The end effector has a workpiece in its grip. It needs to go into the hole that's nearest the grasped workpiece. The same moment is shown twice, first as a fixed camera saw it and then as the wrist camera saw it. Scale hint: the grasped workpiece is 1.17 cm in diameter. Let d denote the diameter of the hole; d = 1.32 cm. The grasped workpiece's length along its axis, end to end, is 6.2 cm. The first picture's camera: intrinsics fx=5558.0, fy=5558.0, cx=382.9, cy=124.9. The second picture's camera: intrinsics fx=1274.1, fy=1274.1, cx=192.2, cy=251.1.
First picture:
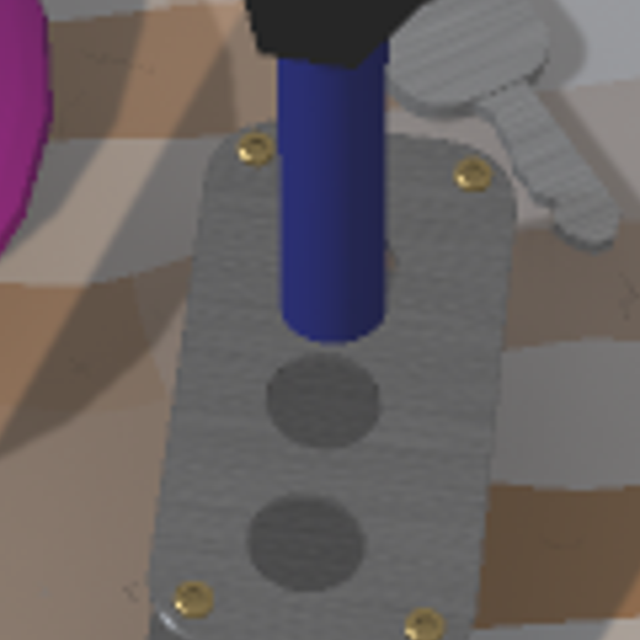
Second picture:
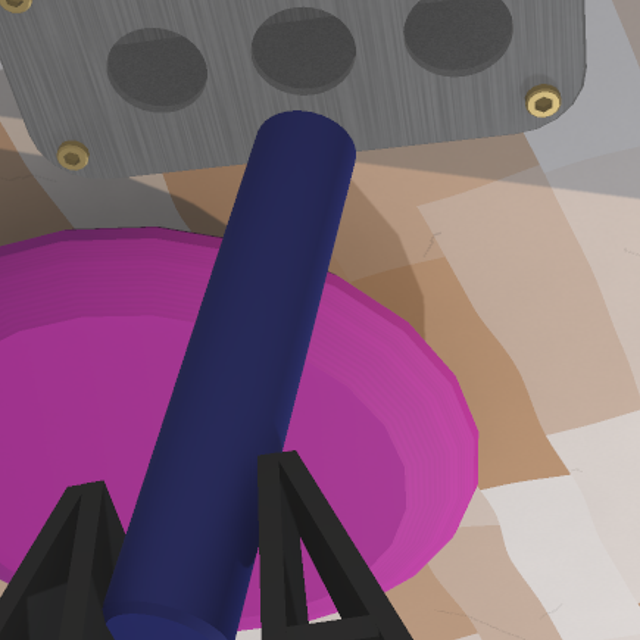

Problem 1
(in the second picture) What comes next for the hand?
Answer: Tilt the workpiece's back end 8° right and 7° closer to the camera, pivoting on its tip. Move the workpiece 1.3 mm left. Then guide it straight in.

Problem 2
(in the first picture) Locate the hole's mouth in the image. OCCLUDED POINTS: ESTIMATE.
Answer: (323, 401)

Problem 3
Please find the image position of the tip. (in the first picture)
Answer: (333, 311)

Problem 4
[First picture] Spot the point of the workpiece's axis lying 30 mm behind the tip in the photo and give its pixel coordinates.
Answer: (332, 108)

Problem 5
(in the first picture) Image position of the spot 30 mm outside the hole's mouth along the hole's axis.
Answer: (341, 243)

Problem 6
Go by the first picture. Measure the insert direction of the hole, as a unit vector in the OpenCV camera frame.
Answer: [-0.07, 0.61, 0.79]

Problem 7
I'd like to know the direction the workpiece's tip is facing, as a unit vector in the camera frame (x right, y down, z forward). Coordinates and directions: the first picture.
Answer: [0.00, 0.74, 0.67]

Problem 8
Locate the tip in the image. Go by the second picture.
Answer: (306, 144)

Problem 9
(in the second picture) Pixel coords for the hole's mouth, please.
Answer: (303, 52)

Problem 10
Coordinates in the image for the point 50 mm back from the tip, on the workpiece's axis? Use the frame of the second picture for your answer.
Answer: (197, 524)

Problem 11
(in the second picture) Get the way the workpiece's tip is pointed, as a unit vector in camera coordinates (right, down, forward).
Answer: [0.25, -0.74, 0.62]

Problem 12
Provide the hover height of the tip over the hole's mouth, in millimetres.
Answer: 19.2 mm

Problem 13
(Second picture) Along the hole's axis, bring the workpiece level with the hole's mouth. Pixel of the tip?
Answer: (313, 50)

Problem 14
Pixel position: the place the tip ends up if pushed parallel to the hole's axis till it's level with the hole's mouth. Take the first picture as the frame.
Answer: (322, 410)
